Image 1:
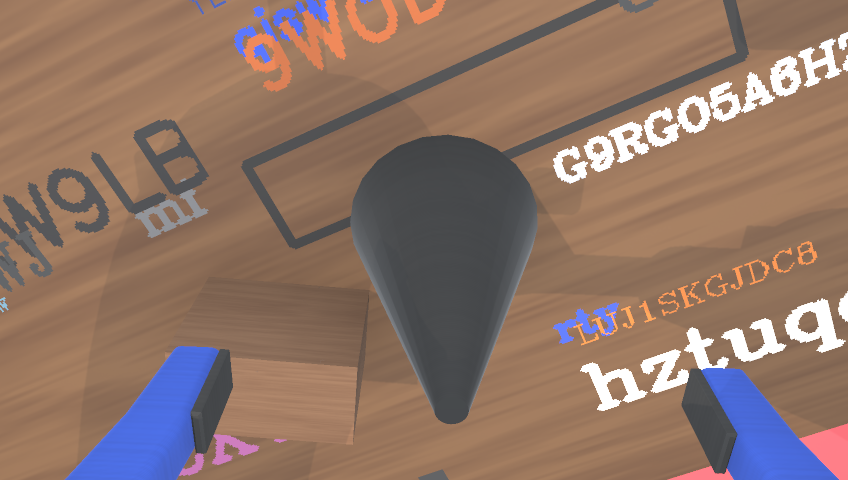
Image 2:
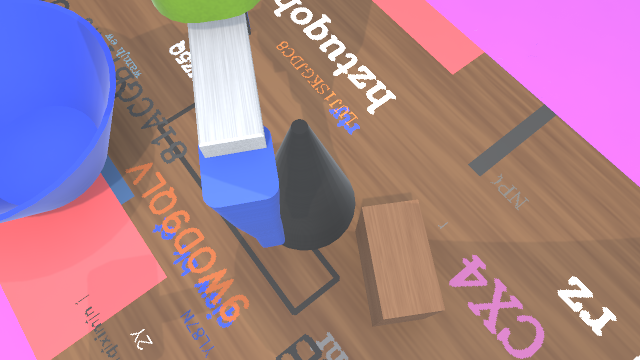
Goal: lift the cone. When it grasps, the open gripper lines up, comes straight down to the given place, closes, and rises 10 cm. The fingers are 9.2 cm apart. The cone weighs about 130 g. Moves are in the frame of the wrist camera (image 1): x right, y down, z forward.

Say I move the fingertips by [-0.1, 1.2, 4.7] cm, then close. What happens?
It slips out as the fingers close.

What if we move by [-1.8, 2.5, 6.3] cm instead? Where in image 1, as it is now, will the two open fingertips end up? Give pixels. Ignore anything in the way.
[228, 412] and [541, 425]

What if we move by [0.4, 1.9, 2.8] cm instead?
[280, 425] and [657, 440]
